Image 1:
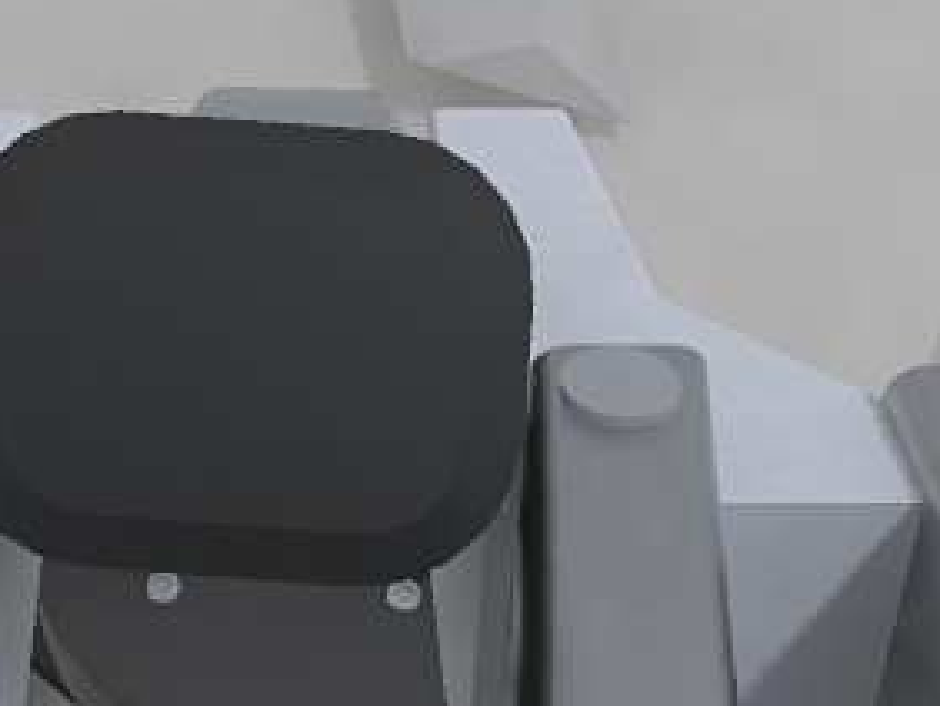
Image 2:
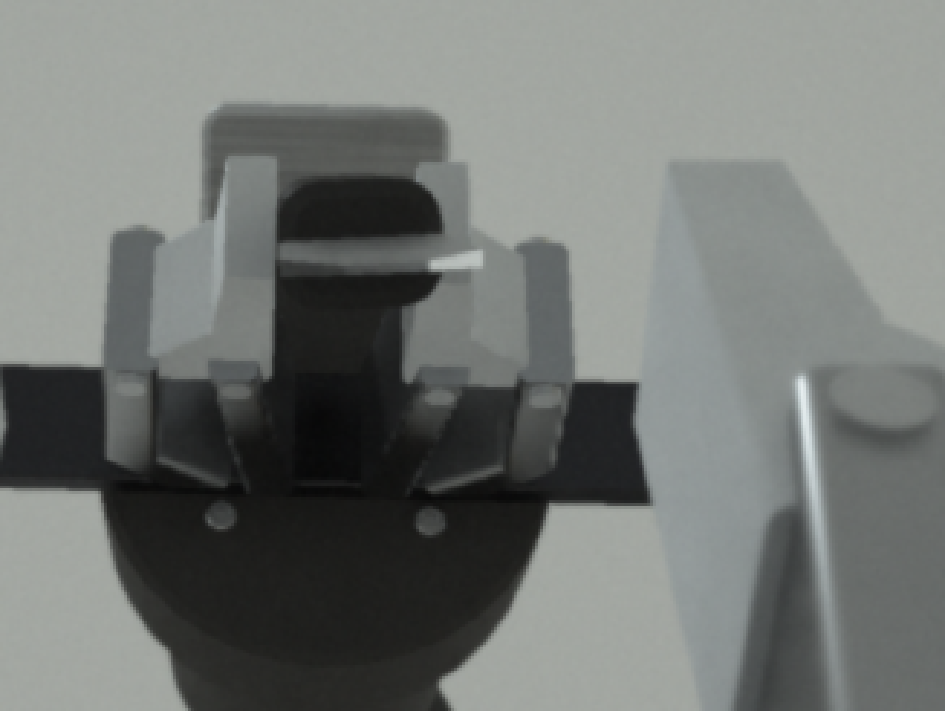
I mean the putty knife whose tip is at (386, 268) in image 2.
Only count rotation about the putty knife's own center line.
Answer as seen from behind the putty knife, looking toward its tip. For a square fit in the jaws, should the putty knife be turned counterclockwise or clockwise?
Counterclockwise
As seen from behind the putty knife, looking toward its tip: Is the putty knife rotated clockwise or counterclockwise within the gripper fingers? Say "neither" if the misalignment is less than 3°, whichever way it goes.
Clockwise
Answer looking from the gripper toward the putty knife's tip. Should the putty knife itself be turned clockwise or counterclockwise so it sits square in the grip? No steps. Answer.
Counterclockwise
